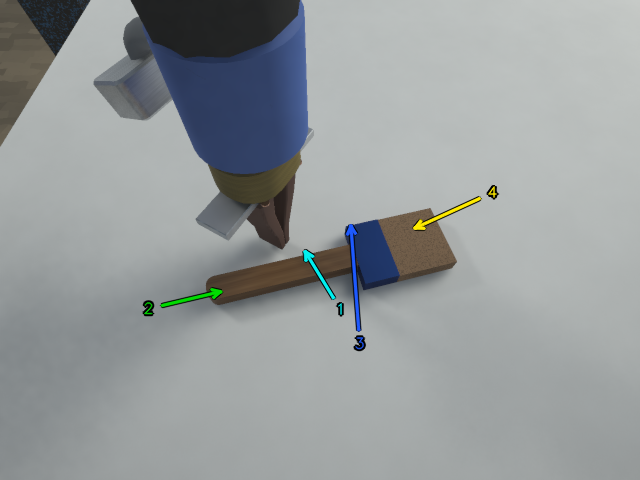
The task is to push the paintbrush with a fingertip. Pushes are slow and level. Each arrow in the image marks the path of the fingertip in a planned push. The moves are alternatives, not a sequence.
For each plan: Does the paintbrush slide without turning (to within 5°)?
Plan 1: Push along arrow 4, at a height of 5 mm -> Yes.
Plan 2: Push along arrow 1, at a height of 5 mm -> No.
